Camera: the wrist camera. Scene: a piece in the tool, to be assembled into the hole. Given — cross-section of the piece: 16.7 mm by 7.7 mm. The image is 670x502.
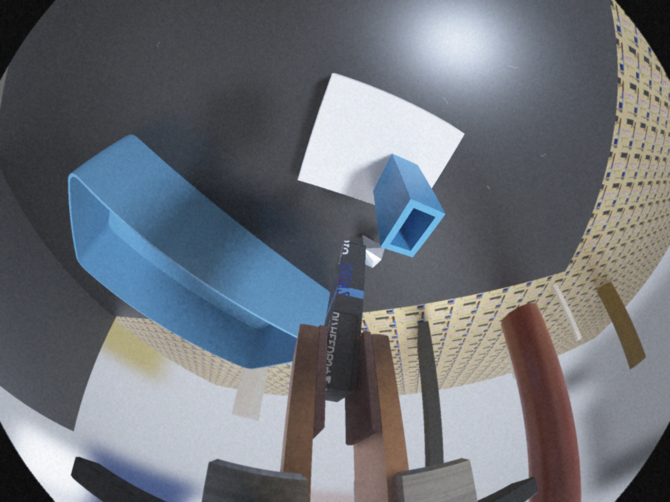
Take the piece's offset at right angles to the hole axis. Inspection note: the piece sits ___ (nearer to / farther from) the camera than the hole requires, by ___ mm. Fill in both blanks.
Farther from, 1.6 mm

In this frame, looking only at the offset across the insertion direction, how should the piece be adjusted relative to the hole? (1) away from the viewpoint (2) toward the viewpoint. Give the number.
2

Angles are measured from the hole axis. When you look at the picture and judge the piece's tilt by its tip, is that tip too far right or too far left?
The tip is too far right.

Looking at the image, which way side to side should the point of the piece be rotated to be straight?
Left

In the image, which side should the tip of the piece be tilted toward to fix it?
Left

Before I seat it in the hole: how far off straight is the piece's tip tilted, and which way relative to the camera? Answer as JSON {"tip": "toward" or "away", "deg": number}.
{"tip": "away", "deg": 2.1}

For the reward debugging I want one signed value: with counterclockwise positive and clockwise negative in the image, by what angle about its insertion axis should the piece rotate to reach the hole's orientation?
-6.0°

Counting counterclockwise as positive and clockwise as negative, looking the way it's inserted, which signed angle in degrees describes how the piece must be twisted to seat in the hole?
-6.0°

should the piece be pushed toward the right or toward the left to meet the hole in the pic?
toward the right

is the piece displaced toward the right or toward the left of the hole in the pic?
toward the left
